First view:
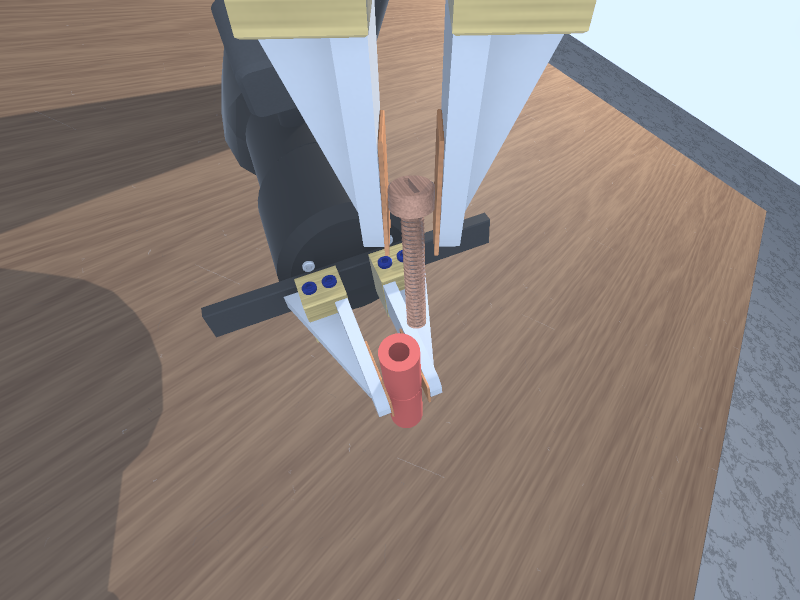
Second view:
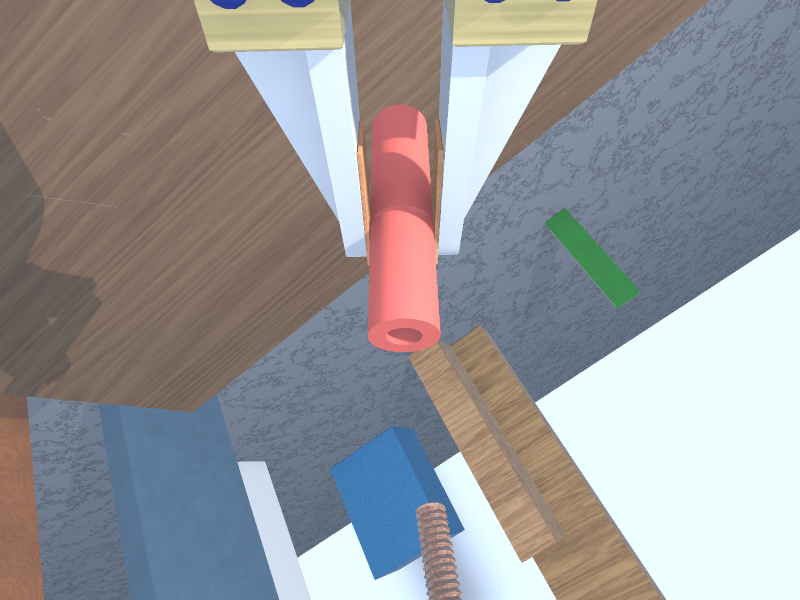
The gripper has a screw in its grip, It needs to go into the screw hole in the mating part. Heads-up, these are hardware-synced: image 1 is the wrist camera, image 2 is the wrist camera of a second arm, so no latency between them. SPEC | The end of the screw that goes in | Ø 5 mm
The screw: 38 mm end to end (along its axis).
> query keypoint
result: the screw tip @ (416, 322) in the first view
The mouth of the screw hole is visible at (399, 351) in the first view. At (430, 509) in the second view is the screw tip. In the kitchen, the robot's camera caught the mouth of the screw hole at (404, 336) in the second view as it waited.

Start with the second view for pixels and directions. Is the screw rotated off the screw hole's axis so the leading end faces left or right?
Left
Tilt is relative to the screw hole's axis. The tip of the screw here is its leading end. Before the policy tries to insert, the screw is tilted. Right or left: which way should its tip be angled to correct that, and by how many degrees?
Right, 6 degrees
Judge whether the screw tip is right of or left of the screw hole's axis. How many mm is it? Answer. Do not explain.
Right, 3 mm
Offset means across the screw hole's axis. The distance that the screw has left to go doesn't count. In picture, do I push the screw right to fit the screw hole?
No
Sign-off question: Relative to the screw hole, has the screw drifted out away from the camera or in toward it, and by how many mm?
Out away from the camera, 7 mm
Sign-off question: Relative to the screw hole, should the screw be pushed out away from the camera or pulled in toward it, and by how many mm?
In toward the camera, 7 mm
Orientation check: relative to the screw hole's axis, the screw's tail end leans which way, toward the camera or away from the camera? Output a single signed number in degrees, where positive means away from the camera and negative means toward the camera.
-16
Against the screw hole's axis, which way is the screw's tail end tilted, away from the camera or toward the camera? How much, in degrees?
Toward, 16 degrees
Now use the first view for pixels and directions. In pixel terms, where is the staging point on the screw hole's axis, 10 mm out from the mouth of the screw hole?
(397, 336)
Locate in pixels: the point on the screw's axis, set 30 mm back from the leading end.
(412, 218)
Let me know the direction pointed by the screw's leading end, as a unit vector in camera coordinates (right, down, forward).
[0.05, 0.75, 0.66]
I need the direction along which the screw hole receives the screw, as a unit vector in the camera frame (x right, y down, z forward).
[0.05, 0.53, 0.85]
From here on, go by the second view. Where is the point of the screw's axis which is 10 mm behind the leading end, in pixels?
(441, 577)
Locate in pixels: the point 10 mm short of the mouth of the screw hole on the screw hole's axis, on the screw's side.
(405, 390)
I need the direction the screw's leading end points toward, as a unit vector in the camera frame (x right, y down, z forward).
[-0.12, -0.67, 0.73]
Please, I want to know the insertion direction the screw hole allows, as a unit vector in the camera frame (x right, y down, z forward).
[-0.02, -0.85, 0.52]
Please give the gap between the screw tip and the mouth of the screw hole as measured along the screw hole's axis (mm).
27 mm
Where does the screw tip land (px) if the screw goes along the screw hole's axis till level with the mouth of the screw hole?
(423, 353)
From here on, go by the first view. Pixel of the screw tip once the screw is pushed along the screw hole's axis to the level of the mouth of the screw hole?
(418, 367)
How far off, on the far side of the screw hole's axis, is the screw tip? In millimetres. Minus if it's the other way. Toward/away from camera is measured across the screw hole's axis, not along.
-6
